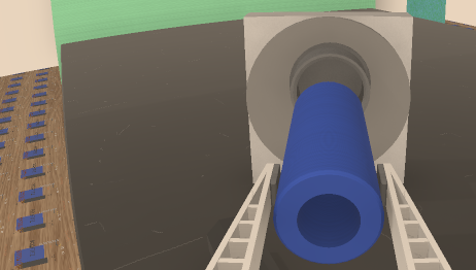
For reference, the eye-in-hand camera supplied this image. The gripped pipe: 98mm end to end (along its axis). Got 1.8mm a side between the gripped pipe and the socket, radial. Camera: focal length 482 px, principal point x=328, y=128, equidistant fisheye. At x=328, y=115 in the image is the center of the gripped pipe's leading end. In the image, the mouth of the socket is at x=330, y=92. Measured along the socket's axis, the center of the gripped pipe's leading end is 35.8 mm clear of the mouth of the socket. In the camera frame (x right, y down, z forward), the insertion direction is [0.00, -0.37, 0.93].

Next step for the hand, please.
It's lined up and straight, so slide it straight in.
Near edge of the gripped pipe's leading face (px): x=328, y=81
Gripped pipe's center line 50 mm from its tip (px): x=328, y=157
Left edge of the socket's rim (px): x=296, y=93
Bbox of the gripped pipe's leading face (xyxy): [293, 82, 363, 147]
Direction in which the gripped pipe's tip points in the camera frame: [0.00, -0.36, 0.93]
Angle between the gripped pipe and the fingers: 0.6 degrees
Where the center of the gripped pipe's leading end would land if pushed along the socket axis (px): x=328, y=93
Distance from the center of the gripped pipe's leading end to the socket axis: 1.3 mm
